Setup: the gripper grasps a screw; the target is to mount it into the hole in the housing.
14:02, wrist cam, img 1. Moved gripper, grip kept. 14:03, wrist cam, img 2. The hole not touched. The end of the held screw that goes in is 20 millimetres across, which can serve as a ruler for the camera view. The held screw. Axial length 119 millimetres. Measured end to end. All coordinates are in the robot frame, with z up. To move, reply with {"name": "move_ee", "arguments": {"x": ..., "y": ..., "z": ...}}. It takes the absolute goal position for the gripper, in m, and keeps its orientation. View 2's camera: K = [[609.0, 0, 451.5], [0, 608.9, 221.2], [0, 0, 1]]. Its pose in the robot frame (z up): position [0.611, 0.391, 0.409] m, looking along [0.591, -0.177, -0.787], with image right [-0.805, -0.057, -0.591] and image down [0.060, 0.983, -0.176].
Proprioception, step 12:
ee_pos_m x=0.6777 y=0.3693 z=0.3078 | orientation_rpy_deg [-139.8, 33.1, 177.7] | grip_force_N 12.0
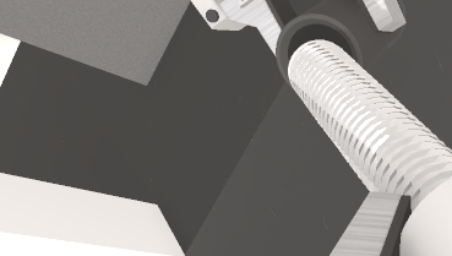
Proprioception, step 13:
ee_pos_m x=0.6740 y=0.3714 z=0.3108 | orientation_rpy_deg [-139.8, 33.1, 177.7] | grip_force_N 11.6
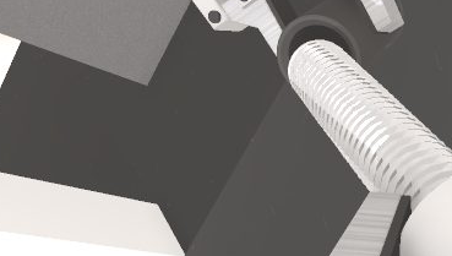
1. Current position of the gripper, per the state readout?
x=0.6740 y=0.3714 z=0.3108

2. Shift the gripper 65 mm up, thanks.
{"name": "move_ee", "arguments": {"x": 0.6740, "y": 0.3714, "z": 0.3758}}

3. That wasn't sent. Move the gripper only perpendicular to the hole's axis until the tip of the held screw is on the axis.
{"name": "move_ee", "arguments": {"x": 0.6765, "y": 0.3711, "z": 0.3126}}
